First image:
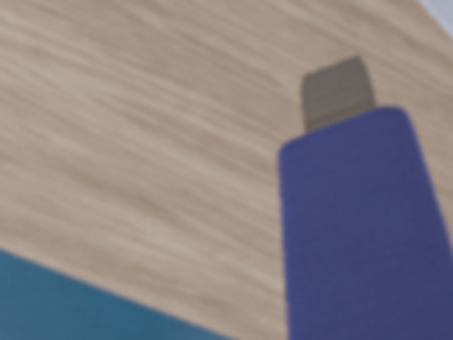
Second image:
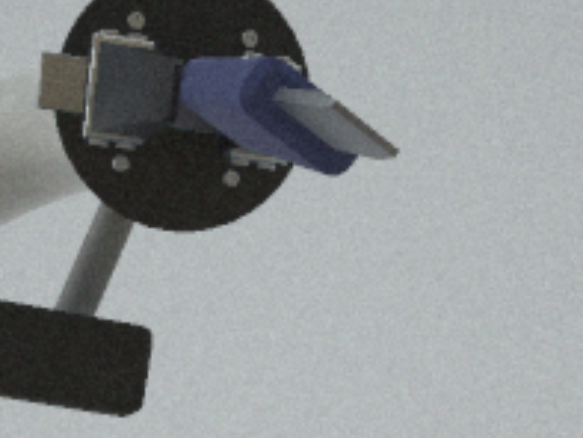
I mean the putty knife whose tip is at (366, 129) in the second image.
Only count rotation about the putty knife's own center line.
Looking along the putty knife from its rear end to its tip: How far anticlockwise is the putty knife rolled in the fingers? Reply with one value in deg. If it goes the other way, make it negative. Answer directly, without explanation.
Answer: +27.8
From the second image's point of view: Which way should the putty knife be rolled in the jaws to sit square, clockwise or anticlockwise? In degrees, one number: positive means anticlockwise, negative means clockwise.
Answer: +27.8
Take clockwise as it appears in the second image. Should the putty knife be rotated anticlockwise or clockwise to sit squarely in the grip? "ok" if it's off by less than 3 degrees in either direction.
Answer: anticlockwise
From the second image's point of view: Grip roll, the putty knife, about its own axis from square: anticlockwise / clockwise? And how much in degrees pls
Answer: clockwise, 27.8 degrees
